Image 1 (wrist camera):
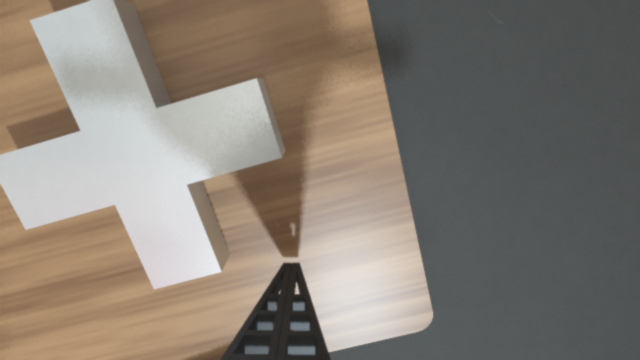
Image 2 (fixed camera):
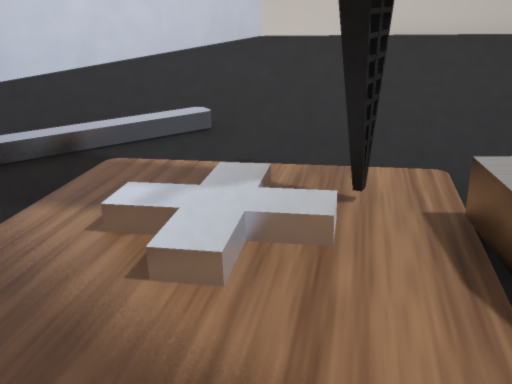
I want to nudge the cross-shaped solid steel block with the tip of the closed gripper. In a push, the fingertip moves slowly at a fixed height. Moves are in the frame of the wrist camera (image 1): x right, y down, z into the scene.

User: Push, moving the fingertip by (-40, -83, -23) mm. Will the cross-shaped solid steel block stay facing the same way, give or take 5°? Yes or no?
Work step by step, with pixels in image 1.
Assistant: The push goes from (291, 267) to (174, 51).
In image 1, it goes mostly up.
The center of mass is at (144, 154).
The push's line passes right of the center of mass.
Pushing up, right of the center of mass, turns it counterclockwise.
Answer: No

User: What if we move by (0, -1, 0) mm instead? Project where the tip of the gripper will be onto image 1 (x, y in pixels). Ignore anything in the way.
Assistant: (292, 266)
